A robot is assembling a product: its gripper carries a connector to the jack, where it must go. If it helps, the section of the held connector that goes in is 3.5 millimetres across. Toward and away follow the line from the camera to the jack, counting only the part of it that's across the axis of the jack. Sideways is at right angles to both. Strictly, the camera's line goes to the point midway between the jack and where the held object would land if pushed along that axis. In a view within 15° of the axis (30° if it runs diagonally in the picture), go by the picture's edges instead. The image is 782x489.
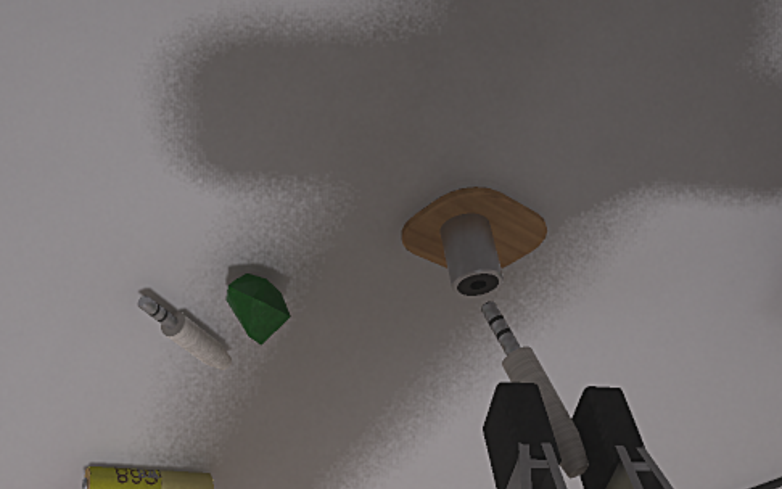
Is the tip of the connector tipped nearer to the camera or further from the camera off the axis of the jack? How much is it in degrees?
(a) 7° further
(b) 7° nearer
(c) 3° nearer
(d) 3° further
d

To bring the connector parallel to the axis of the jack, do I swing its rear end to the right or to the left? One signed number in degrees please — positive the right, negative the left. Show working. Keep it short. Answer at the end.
Tip at (487, 305)
30 mm back along its center line: (552, 421)
If it were straight, that would be at (514, 437)
The difference has a component of 40.6 px to the right
At about 4.97 px/mm, that's 40.6 / 4.97 = 8.2 mm
Its rear end leans asin(8.2 / 30) = 16° that way, so its tip points to the left
=> -16

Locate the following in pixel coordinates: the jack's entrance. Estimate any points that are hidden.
(478, 284)

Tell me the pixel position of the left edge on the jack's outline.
(469, 286)

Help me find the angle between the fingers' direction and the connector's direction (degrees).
23

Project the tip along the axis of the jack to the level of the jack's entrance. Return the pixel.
(481, 281)
